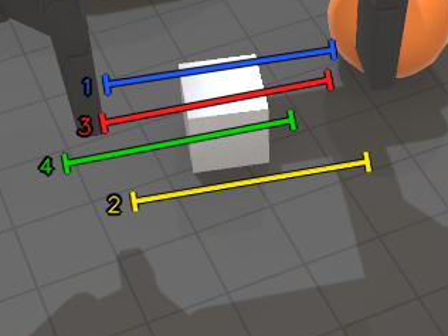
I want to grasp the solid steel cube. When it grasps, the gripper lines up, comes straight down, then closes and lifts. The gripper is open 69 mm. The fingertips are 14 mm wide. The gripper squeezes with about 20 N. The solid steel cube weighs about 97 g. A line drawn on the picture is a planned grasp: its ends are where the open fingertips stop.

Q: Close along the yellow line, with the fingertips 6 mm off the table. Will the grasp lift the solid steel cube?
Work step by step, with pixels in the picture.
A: Open fingertips: (134, 201) and (367, 161)
Way in: clear.
Between the pads: nothing. They close 4 mm to the side of it.
Answer: No
